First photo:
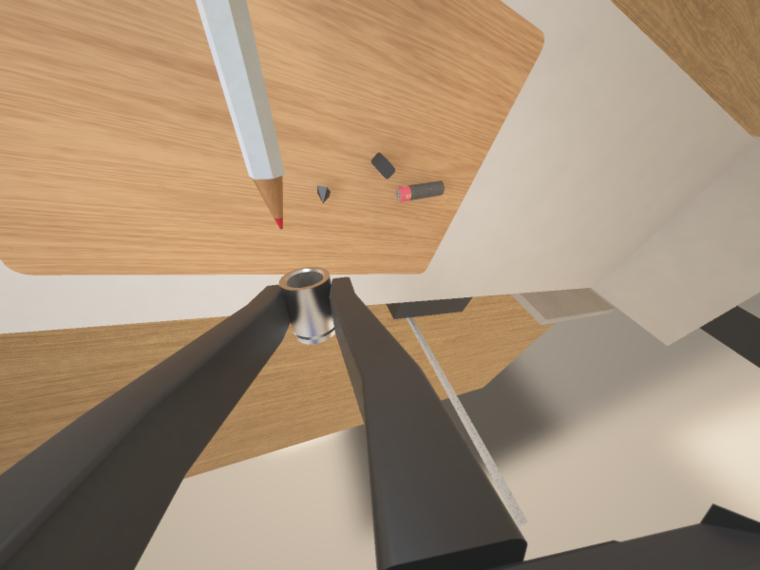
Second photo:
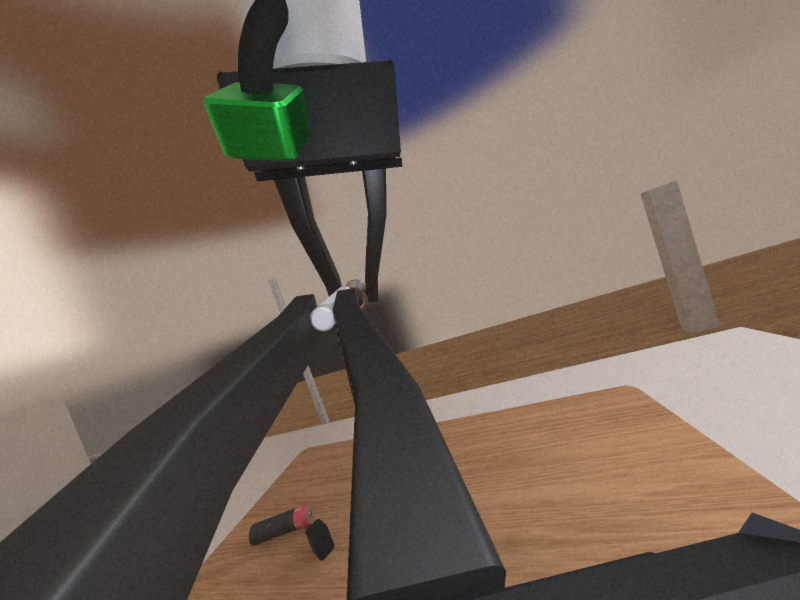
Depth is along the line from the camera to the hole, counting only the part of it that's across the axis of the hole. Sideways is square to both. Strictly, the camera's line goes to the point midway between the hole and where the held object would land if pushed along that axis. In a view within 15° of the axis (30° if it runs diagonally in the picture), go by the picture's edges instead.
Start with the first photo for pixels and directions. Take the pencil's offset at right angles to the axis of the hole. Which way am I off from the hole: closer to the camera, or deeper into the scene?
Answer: Closer to the camera.
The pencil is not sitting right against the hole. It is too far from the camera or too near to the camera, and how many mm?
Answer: Too near to the camera, by 17 mm.
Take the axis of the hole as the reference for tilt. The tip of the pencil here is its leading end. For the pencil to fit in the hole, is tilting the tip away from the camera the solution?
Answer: No
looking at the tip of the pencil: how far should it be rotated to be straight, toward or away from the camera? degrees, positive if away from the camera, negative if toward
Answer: -8°
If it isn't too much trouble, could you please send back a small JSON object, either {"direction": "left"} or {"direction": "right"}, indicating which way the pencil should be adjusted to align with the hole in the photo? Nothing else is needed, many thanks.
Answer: {"direction": "right"}
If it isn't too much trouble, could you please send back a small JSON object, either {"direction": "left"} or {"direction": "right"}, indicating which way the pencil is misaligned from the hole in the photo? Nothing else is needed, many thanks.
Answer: {"direction": "left"}
